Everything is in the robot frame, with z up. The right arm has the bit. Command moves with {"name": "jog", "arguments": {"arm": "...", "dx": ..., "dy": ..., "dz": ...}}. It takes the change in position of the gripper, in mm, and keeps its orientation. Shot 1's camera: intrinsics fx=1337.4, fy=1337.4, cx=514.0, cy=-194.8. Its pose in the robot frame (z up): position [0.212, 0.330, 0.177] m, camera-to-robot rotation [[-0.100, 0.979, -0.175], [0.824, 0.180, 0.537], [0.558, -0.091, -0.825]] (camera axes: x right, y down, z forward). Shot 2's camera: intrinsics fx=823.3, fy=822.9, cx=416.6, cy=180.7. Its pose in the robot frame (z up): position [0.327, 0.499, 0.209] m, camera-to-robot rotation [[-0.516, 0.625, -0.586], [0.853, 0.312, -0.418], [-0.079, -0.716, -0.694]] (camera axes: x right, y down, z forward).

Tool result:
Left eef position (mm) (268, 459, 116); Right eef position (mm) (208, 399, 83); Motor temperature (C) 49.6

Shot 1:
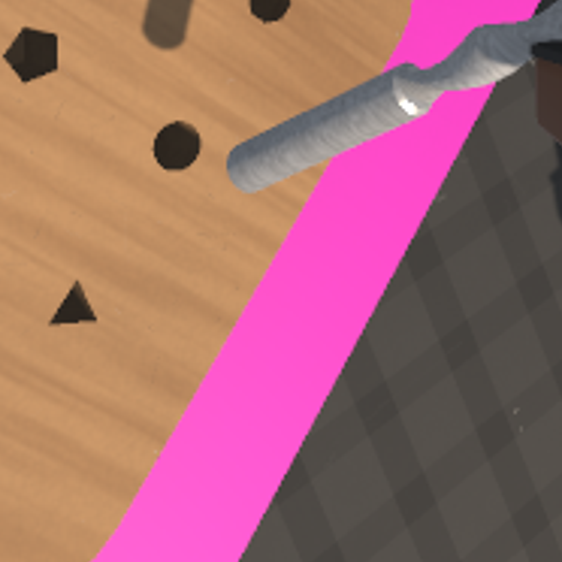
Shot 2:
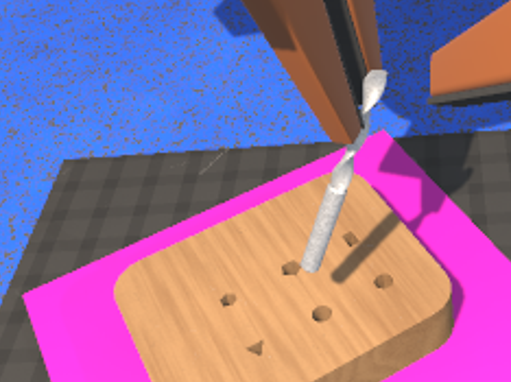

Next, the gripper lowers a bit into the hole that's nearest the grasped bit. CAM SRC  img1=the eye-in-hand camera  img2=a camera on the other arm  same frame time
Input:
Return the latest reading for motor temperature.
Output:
49.6 C
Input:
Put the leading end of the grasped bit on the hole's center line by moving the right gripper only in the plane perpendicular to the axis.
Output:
{"name": "jog", "arguments": {"arm": "right", "dx": 0, "dy": 0, "dz": 0}}
